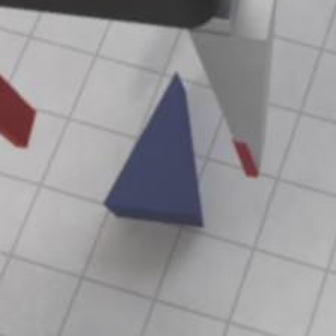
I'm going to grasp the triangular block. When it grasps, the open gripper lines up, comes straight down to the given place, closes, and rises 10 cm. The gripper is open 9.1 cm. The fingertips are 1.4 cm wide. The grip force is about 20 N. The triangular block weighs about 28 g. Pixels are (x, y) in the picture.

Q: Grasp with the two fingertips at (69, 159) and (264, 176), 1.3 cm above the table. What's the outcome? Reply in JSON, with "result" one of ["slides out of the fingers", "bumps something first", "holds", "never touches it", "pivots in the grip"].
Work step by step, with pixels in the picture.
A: Way in: clear.
The fingers overlap it by 0.9 cm from their tips.
Width at the pads: 3.2 cm
Once gripped, the pads press on it about 15° from head-on.
Weight: about 28 g
Center of mass: (163, 169), 0.0 cm horizontally from the middle of where it's gripped
The pads can hold that.
Answer: {"result": "holds"}
